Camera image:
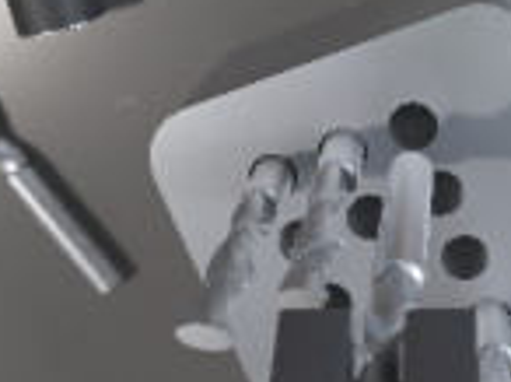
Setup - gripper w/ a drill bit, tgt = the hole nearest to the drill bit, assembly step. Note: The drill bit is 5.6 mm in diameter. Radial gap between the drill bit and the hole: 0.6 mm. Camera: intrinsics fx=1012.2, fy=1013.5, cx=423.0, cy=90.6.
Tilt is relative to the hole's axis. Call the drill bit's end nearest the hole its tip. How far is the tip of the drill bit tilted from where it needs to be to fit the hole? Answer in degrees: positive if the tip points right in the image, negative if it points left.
+2°
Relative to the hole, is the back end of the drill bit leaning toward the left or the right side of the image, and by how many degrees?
Toward the left side, 2 degrees
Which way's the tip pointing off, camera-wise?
Toward the camera.
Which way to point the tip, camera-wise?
Away from the camera.
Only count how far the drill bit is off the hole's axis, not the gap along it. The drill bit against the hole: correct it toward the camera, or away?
toward the camera
